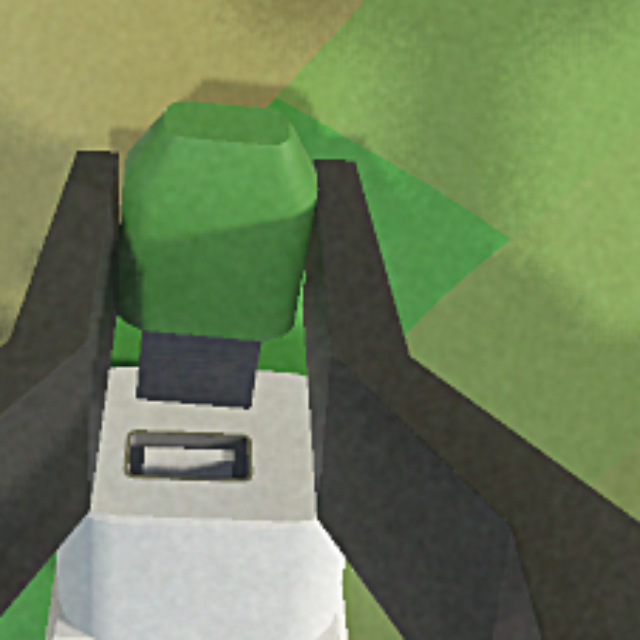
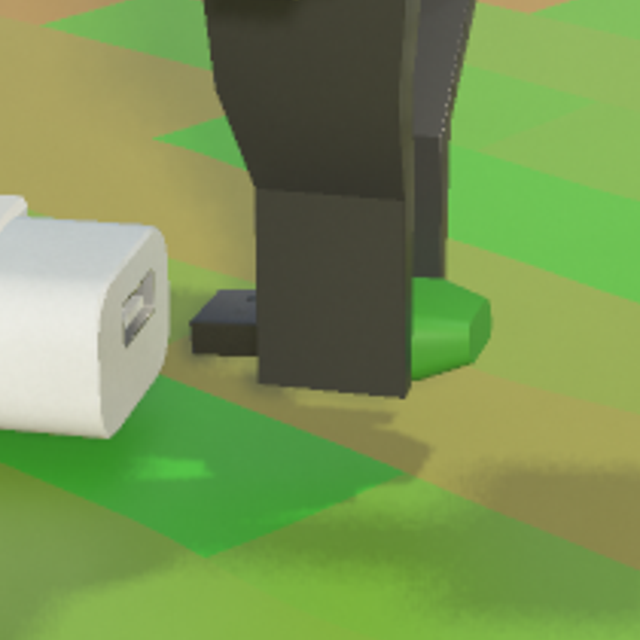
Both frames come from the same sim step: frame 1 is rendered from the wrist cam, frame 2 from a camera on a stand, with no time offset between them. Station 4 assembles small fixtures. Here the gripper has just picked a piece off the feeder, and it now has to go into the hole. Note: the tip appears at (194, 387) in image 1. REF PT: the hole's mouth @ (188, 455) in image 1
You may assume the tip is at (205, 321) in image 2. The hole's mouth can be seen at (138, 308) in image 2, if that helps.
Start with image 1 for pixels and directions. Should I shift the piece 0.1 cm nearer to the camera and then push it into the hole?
Not yet. Tilt the piece's rear end 3° to the left and 4° further from the camera, pivoting on its tip. Then make that move, and push it straight in.
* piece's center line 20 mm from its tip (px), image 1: (212, 245)
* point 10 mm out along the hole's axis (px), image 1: (192, 385)
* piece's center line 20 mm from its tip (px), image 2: (360, 326)
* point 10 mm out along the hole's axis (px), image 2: (215, 314)
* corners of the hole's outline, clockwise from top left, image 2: (151, 270), (153, 309), (124, 346), (123, 306)
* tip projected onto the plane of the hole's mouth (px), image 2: (138, 316)
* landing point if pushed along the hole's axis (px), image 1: (190, 447)
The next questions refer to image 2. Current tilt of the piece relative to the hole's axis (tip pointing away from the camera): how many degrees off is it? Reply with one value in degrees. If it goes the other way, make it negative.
+4
